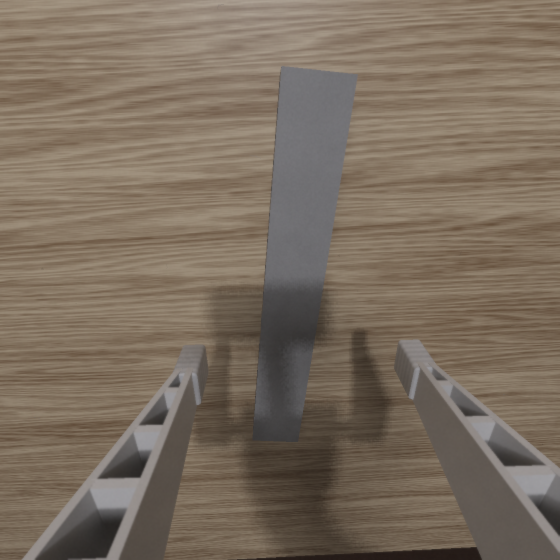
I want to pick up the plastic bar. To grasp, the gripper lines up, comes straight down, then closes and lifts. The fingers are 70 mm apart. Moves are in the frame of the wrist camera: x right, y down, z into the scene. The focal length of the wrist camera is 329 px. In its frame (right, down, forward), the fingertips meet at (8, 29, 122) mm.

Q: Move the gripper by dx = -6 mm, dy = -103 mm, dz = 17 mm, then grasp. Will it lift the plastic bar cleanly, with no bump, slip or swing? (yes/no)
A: yes
